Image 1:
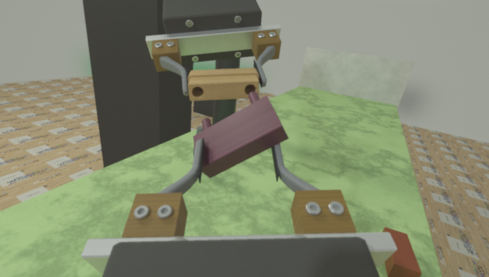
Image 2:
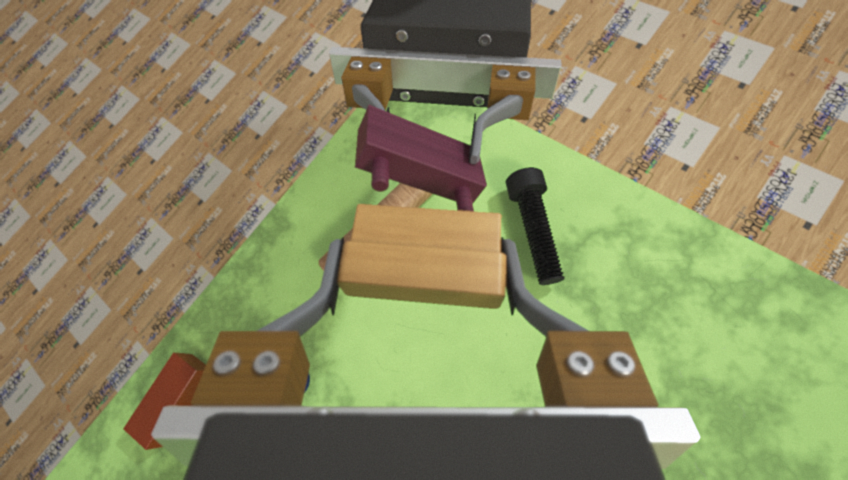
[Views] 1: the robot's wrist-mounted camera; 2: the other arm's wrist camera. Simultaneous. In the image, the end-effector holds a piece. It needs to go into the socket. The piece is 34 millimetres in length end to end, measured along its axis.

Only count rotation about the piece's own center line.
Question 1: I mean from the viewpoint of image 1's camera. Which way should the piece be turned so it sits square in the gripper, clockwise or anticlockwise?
clockwise
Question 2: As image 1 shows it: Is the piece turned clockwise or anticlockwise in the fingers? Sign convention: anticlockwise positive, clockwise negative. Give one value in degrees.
27
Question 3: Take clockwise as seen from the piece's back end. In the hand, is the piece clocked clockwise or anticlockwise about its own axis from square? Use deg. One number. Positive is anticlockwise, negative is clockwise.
27
